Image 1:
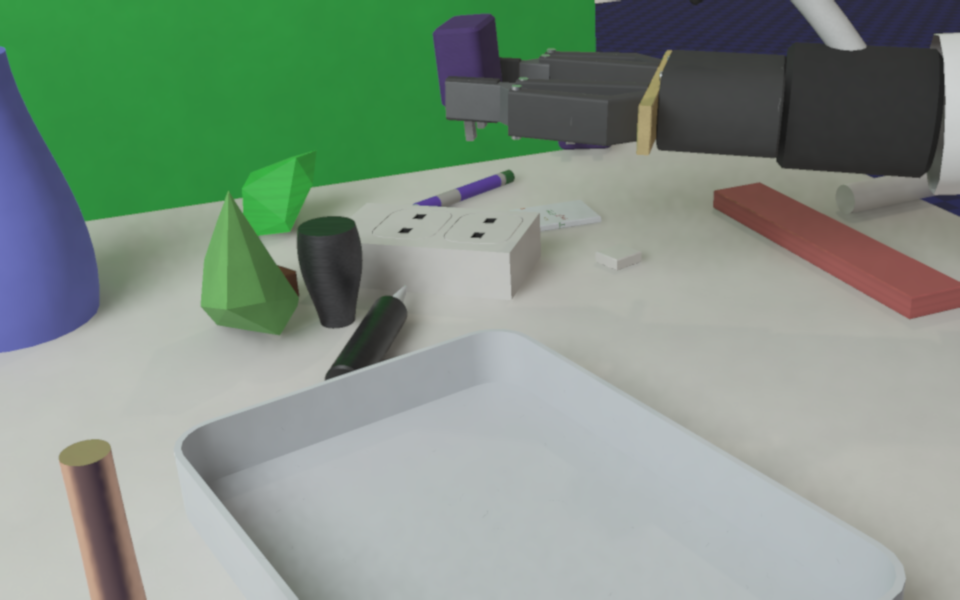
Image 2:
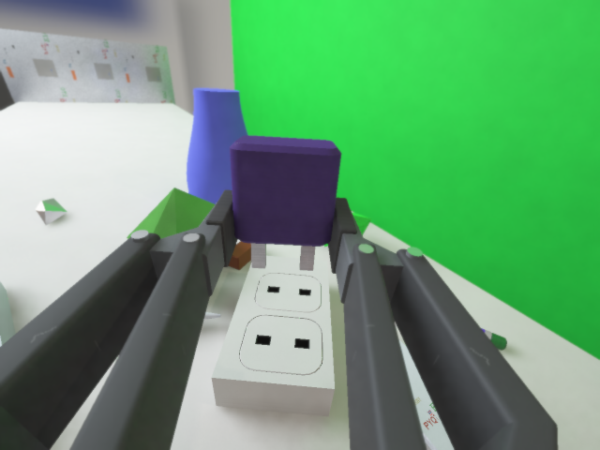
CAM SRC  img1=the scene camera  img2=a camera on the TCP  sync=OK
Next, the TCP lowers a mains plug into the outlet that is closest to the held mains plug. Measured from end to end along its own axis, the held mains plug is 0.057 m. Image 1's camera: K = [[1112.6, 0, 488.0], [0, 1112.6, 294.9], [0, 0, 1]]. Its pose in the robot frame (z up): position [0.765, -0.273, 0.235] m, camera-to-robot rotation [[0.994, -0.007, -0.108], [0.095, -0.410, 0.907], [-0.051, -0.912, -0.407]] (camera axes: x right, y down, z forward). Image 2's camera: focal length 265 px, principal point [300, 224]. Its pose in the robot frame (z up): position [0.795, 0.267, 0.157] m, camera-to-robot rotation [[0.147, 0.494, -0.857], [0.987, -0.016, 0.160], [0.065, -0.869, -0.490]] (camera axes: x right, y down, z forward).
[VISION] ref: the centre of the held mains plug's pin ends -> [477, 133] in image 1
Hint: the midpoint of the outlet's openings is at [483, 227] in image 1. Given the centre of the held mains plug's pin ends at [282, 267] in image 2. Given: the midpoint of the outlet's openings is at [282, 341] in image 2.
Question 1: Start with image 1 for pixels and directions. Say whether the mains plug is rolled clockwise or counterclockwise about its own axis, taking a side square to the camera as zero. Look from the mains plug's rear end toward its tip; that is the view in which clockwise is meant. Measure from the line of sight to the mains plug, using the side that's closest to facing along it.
Clockwise
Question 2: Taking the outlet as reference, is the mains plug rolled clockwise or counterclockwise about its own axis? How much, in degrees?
Counterclockwise, 2.8°
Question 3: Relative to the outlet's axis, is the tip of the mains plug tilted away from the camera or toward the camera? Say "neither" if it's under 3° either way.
neither
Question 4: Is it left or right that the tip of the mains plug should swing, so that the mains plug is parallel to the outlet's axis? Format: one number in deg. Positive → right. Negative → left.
-3.5
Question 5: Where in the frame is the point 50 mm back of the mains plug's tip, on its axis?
[465, 35]
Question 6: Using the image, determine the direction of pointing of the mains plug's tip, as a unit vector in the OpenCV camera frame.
[0.11, 0.91, 0.40]
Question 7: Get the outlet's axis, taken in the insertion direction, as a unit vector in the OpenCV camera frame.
[0.05, 0.91, 0.41]
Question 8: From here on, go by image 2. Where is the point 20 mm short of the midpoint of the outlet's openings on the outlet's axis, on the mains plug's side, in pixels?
[284, 316]
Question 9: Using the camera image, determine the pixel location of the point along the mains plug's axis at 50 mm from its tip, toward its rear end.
[286, 160]
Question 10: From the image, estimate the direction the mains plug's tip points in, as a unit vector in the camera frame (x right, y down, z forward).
[-0.06, 0.90, 0.44]
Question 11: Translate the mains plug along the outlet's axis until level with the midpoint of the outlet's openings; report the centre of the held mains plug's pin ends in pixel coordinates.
[279, 341]
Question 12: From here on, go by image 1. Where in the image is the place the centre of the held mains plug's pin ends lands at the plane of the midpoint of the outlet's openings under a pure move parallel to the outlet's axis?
[482, 228]
